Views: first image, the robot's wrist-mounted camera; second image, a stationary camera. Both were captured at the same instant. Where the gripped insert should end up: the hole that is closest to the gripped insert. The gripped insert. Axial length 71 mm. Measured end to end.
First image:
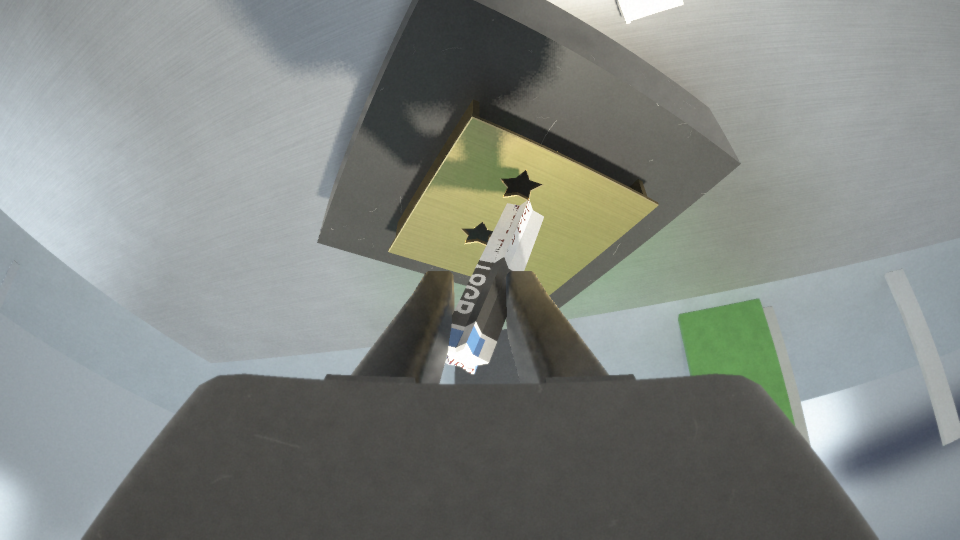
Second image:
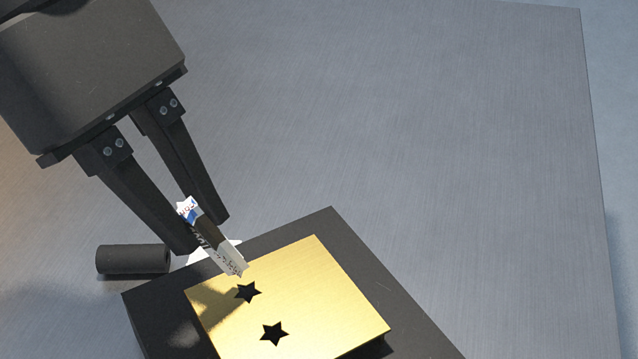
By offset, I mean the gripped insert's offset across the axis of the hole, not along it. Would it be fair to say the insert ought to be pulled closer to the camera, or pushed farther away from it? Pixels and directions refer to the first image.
pushed
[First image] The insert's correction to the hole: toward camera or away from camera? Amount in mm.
Away from camera, 4.3 mm.
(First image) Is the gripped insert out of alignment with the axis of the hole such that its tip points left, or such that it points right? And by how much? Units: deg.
17° right
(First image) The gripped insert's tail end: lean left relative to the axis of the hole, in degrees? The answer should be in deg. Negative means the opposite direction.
17
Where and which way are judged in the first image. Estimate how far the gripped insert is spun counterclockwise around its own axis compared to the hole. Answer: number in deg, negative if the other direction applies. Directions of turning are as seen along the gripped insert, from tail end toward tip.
1
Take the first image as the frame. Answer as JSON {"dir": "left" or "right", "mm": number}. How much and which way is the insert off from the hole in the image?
{"dir": "right", "mm": 0.9}
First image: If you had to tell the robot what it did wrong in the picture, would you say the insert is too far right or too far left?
I'd say it's too far right.
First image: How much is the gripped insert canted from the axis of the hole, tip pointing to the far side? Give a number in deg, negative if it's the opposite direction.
13
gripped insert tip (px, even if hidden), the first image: (524, 213)
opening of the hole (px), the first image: (520, 186)
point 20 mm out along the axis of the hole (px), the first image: (523, 222)
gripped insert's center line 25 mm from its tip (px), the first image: (506, 254)
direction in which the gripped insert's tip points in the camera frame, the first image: [0.32, -0.67, 0.67]
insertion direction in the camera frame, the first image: [0.00, -0.82, 0.57]
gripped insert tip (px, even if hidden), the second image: (239, 269)
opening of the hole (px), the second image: (247, 291)
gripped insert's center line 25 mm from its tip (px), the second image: (221, 249)
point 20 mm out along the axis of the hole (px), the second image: (244, 271)
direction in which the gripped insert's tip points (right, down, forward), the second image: [0.33, 0.58, 0.75]
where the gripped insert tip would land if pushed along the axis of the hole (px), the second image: (242, 288)
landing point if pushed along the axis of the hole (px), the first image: (521, 179)
